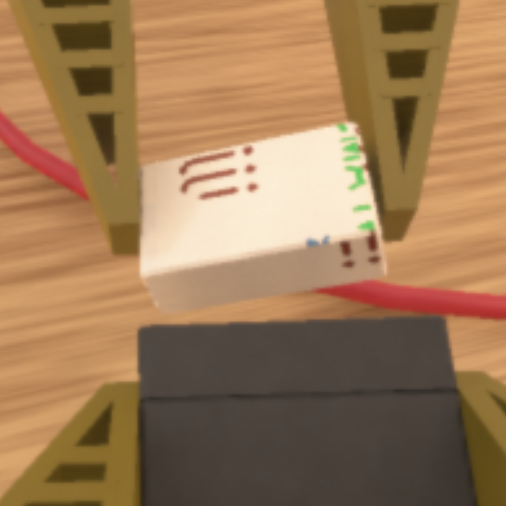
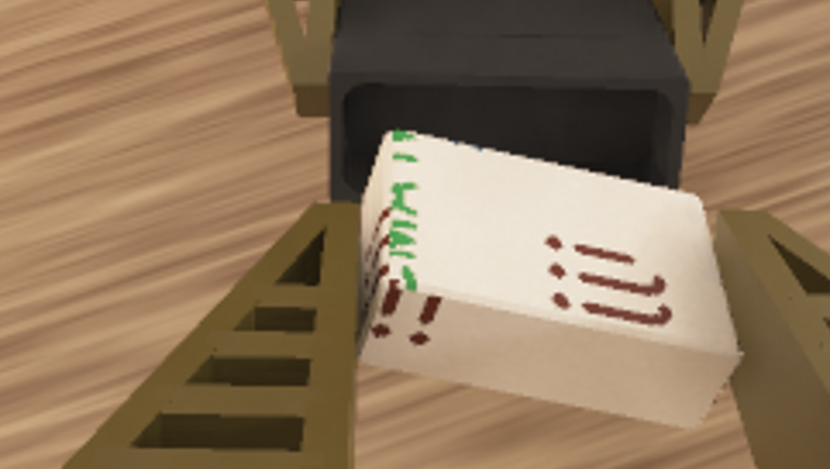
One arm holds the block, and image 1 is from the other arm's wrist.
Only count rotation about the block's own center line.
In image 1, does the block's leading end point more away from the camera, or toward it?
toward

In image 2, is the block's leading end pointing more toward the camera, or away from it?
away

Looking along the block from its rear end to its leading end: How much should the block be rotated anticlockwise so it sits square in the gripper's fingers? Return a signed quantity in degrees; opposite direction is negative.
+14

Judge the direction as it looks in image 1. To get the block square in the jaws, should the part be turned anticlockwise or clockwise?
clockwise

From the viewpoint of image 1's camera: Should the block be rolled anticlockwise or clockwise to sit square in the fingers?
clockwise
